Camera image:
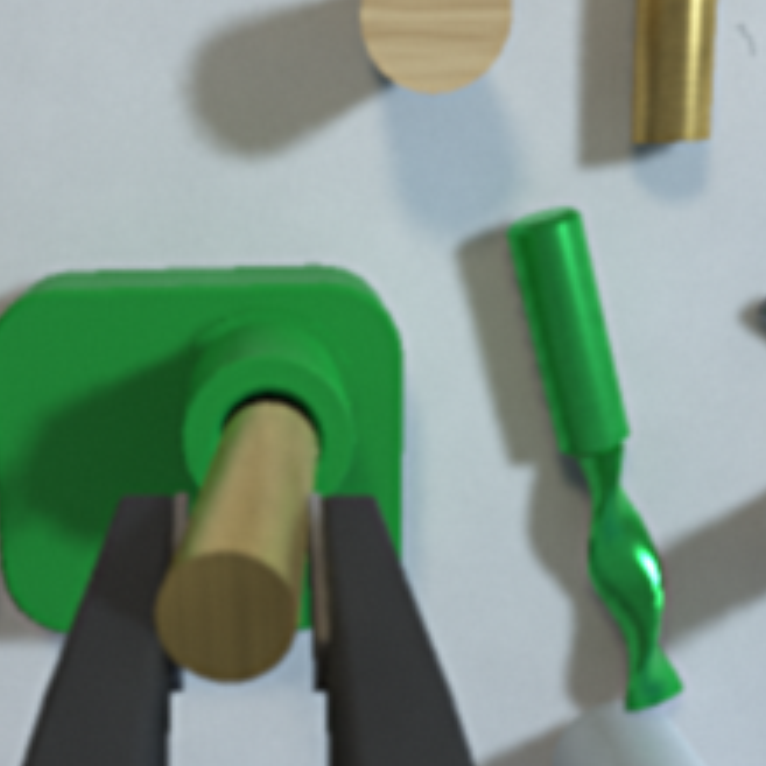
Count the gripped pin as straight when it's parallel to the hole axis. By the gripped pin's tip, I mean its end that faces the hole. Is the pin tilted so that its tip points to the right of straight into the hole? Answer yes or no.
yes
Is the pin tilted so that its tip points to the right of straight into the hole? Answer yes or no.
yes
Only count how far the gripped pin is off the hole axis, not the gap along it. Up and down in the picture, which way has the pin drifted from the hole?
Up
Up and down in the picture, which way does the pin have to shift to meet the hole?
Down
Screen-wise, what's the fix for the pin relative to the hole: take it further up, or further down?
Take it further down on the screen.
